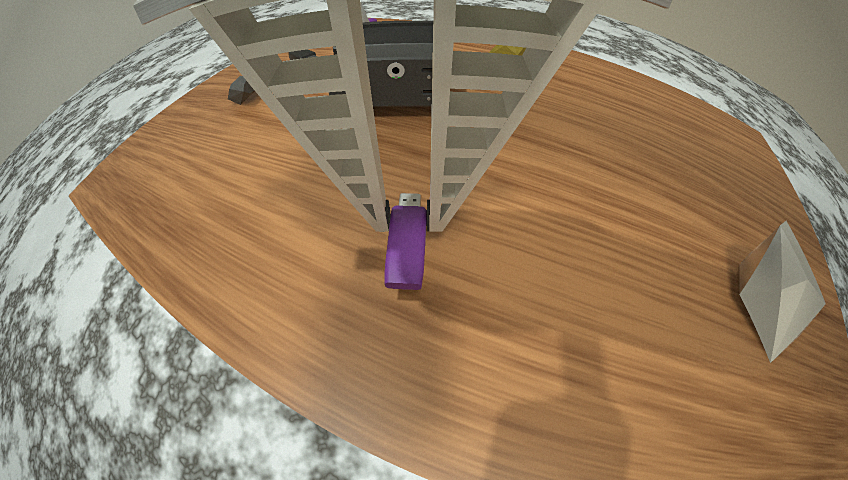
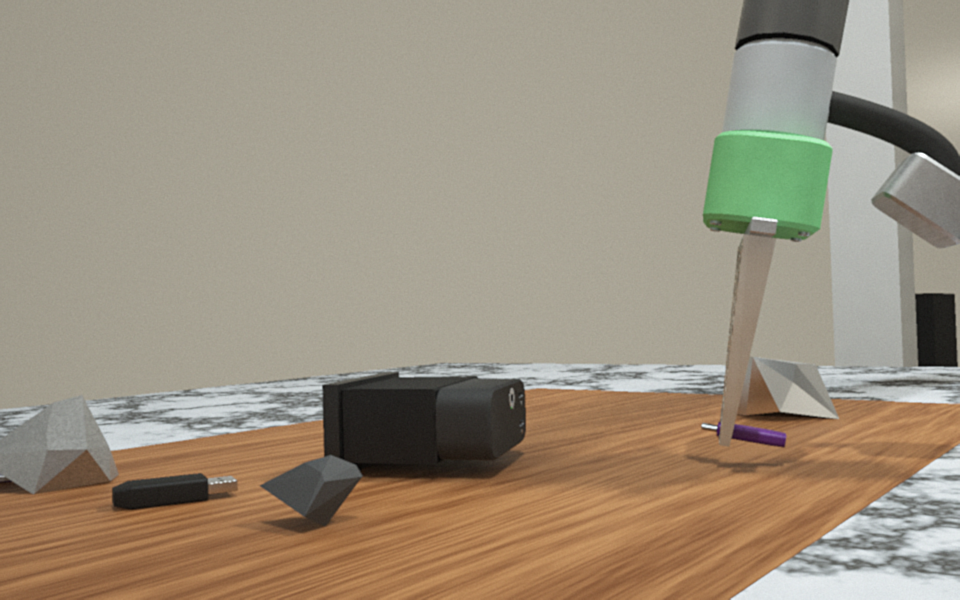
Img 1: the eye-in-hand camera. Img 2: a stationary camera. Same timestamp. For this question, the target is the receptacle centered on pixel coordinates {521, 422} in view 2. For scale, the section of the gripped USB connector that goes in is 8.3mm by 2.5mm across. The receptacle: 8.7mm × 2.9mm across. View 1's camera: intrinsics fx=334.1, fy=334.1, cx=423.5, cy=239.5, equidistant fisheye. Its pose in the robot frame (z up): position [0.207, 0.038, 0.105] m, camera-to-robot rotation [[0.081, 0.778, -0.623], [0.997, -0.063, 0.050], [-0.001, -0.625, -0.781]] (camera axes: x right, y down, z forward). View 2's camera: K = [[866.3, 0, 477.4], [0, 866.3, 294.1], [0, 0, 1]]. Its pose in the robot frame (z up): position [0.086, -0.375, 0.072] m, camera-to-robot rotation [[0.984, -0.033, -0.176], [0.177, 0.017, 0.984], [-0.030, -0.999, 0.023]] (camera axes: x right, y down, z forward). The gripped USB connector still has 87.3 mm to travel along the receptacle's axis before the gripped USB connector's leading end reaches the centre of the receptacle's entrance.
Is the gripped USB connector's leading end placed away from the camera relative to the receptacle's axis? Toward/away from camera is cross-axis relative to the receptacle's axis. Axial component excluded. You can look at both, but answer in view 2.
No
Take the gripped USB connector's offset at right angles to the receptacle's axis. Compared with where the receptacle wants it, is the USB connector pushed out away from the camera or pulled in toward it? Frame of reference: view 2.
Pulled in
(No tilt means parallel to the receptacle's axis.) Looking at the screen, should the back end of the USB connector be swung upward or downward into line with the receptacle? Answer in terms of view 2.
upward
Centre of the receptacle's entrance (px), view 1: (428, 92)
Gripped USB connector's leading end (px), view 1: (410, 194)
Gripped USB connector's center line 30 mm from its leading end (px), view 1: (404, 267)
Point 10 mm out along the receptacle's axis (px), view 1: (428, 100)
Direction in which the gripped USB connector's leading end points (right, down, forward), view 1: [0.05, -0.87, 0.49]
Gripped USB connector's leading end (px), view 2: (701, 425)
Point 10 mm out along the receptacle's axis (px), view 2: (541, 422)
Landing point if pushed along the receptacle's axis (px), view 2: (518, 424)
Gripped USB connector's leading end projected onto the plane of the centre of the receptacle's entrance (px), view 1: (417, 92)
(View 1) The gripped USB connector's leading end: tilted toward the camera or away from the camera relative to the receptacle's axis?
Toward
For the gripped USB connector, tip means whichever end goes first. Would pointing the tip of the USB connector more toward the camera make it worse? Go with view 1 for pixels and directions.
Yes
